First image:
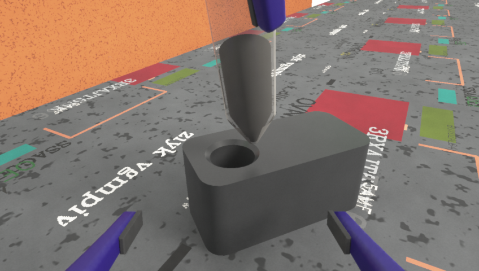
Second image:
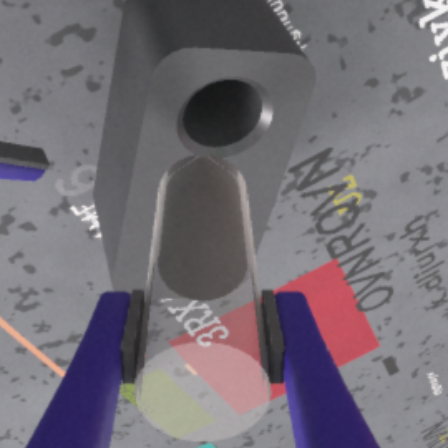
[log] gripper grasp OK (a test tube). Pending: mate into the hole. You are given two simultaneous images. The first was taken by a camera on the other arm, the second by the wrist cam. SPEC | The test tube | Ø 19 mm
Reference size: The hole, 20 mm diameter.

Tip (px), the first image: (253, 139)
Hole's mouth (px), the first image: (232, 152)
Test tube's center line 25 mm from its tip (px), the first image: (249, 95)
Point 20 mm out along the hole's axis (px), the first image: (231, 111)
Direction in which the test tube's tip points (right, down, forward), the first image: [0.10, 0.65, 0.76]
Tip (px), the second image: (202, 162)
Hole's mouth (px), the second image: (225, 119)
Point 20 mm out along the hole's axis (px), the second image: (250, 171)
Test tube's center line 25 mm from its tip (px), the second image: (202, 212)
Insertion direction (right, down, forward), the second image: [-0.25, -0.57, 0.78]
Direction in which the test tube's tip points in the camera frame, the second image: [0.00, -0.34, 0.94]
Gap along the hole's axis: 8 mm
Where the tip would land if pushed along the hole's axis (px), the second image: (194, 142)
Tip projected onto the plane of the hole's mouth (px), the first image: (253, 155)
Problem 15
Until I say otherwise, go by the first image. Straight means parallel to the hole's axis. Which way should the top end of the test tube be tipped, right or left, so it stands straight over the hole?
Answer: It should be tipped right.
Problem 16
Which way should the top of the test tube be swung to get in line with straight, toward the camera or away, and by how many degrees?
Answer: Away from the camera, 21°
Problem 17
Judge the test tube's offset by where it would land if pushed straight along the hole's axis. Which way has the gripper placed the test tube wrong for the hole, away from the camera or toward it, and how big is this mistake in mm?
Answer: Toward the camera, 3 mm.
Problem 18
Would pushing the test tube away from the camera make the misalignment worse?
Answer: No
